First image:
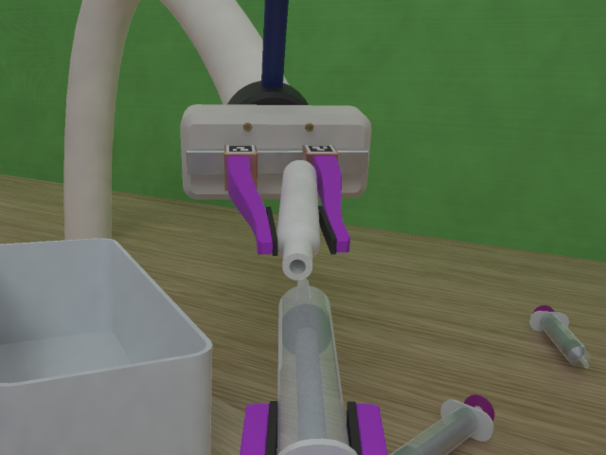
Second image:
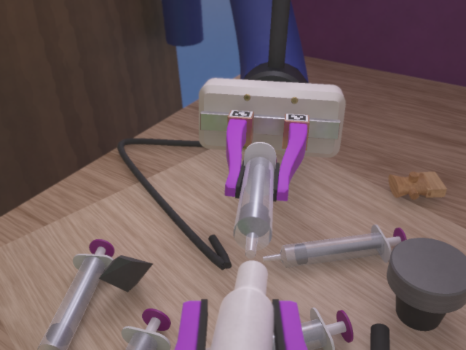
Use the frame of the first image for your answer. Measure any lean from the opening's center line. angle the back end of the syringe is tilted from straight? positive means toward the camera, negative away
-2°
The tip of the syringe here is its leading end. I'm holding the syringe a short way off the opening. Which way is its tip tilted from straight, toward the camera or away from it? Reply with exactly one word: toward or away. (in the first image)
toward
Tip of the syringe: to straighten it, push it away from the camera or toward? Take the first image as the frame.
Away
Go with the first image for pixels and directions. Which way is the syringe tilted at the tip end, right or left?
Left
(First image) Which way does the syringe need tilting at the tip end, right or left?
Right
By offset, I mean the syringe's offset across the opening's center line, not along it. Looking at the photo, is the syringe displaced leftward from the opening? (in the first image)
No
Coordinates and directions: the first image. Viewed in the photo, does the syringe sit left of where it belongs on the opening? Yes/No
No
